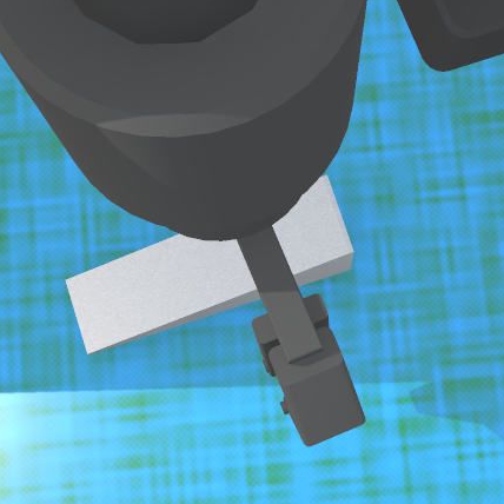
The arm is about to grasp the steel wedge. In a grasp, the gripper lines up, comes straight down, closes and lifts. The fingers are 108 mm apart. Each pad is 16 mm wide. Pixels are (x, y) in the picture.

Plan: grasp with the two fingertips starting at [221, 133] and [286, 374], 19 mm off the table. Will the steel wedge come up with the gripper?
Yes.
